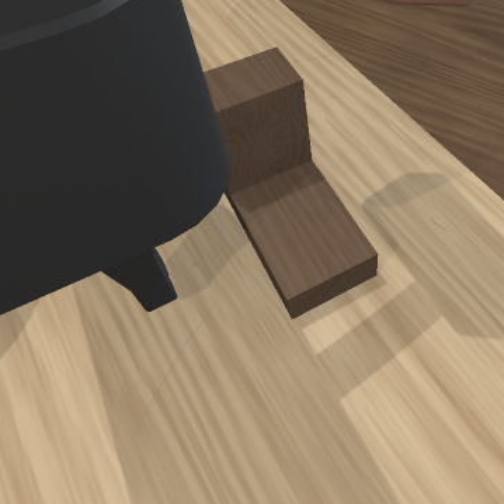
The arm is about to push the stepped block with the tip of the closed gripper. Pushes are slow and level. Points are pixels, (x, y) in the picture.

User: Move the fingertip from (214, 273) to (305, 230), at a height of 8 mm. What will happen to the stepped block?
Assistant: It slides, and turns counterclockwise by about 35° (seen from above).

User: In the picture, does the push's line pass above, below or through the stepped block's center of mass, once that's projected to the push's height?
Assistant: Below it
